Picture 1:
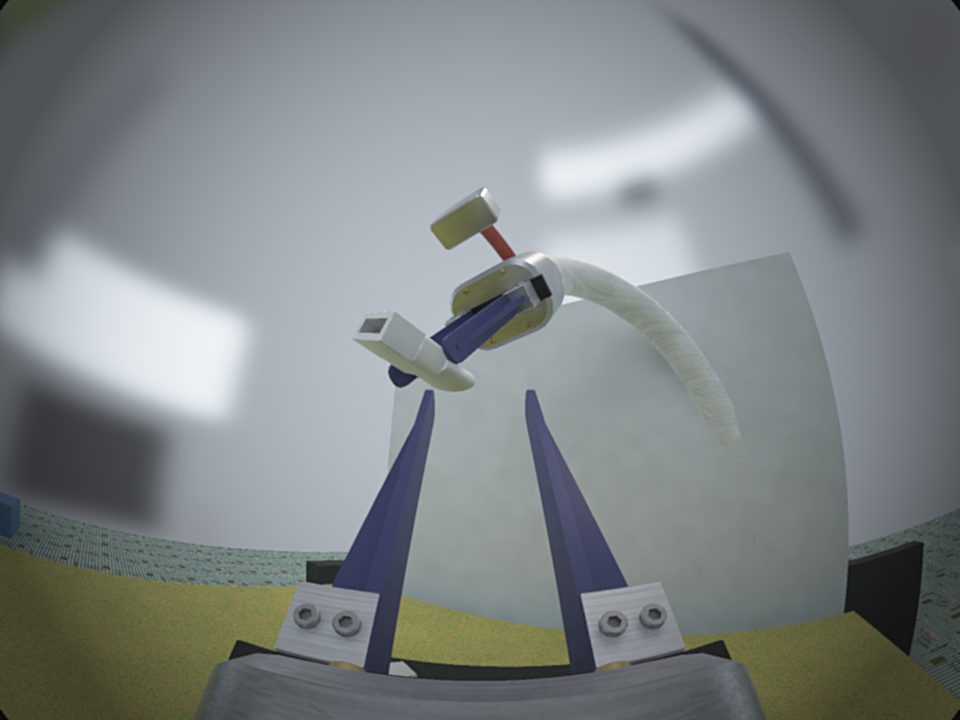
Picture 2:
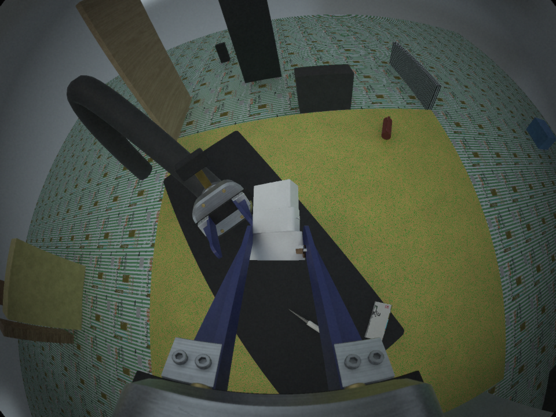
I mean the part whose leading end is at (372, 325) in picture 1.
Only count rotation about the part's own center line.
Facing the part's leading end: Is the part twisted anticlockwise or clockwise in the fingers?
clockwise
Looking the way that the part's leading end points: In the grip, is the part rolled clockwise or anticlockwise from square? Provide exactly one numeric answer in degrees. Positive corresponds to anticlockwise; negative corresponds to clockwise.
+28
